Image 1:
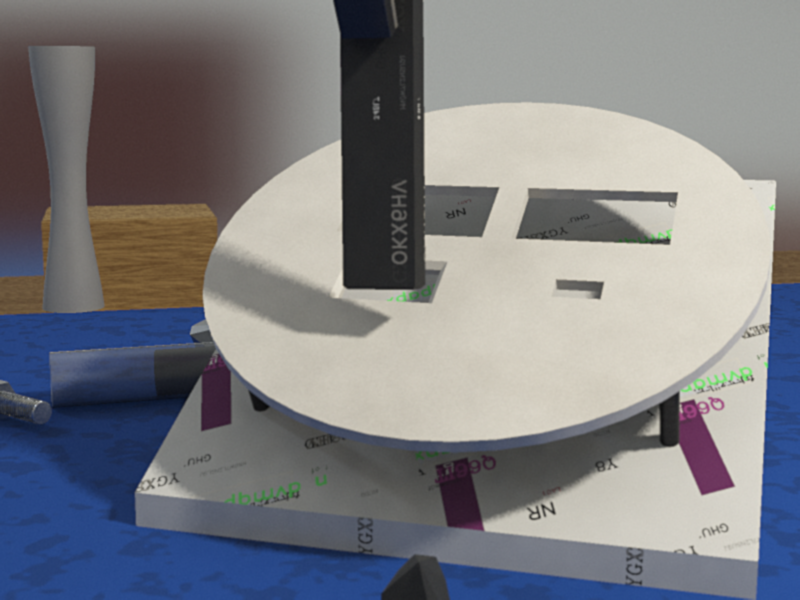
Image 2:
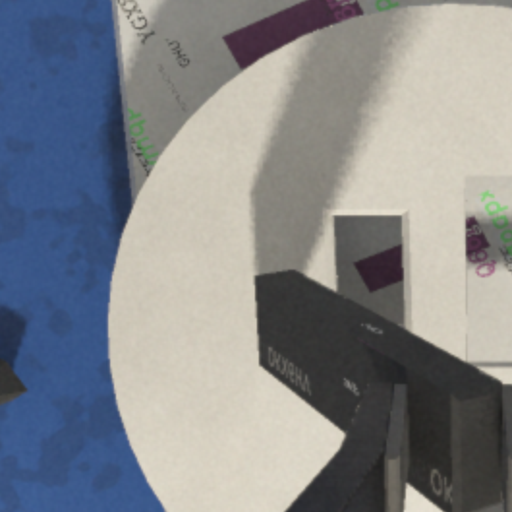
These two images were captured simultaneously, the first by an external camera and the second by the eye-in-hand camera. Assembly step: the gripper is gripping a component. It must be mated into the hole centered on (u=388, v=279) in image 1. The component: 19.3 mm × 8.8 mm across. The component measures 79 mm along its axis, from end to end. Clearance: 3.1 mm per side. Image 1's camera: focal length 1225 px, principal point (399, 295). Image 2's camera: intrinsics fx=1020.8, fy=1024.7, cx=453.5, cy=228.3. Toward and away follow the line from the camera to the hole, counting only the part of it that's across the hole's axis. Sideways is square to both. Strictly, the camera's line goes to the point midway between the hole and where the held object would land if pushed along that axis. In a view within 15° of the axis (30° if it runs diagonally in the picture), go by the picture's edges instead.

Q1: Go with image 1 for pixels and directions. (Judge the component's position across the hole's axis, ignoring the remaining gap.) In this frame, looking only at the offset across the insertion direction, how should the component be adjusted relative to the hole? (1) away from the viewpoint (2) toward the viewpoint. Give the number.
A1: 1
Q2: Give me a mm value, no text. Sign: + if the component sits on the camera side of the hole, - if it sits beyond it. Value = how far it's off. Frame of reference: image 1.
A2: 19.0
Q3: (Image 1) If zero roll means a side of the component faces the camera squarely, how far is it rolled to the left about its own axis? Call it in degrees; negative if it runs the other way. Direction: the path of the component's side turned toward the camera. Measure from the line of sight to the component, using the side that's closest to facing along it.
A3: 19.0
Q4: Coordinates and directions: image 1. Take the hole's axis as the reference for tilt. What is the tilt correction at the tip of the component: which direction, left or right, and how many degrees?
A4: Right, 9.6°
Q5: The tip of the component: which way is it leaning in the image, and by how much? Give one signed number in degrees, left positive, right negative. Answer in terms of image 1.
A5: 9.6°
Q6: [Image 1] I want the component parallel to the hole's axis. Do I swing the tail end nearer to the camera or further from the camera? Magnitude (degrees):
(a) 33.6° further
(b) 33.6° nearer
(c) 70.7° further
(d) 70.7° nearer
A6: b
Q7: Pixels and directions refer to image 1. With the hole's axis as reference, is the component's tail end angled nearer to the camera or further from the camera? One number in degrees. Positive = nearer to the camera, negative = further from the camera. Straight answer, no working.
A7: -33.6
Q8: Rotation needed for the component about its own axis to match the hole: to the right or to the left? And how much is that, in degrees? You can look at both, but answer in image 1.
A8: right, 0.9°
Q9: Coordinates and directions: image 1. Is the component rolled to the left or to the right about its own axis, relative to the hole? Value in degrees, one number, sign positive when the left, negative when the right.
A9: 0.9
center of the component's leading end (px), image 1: (384, 289)
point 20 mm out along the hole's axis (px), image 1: (377, 218)
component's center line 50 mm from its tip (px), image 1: (382, 91)
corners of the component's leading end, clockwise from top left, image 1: (347, 289), (357, 287), (420, 288), (412, 290)
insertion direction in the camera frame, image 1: [0.14, 0.79, 0.60]
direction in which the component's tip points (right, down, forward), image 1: [0.01, 1.00, 0.06]
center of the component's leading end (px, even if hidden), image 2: (275, 316)
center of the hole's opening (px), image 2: (368, 274)
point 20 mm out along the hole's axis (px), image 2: (354, 305)
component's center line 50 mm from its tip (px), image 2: (387, 390)
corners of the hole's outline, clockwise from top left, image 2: (330, 217), (400, 217), (404, 329), (336, 329)
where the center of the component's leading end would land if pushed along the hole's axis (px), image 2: (286, 297)
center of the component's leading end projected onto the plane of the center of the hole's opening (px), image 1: (390, 322)
